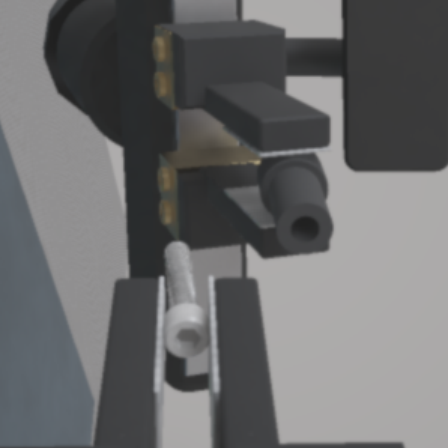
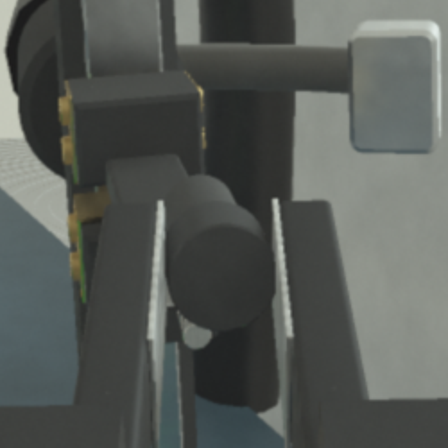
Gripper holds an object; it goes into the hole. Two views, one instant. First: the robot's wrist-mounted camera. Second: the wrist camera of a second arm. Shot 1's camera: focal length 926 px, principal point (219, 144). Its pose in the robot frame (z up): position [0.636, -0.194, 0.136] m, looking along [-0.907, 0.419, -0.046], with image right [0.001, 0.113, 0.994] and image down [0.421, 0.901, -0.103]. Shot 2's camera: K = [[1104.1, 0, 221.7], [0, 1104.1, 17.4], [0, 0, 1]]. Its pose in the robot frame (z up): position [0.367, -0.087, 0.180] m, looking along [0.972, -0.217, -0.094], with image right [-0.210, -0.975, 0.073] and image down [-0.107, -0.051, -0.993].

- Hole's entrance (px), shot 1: (305, 229)
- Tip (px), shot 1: (177, 252)
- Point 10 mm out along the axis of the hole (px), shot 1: (313, 257)
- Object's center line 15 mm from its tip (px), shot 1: (183, 301)
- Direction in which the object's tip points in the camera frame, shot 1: [-0.10, -0.35, 0.93]
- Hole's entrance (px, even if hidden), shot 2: (198, 209)
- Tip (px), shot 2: (197, 336)
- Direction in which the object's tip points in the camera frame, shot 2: [0.14, 0.21, -0.97]
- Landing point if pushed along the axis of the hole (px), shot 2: (203, 359)
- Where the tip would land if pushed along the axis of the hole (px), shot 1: (177, 232)
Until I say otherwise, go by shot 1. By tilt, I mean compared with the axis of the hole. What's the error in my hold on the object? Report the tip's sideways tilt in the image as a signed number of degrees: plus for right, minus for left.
-4°
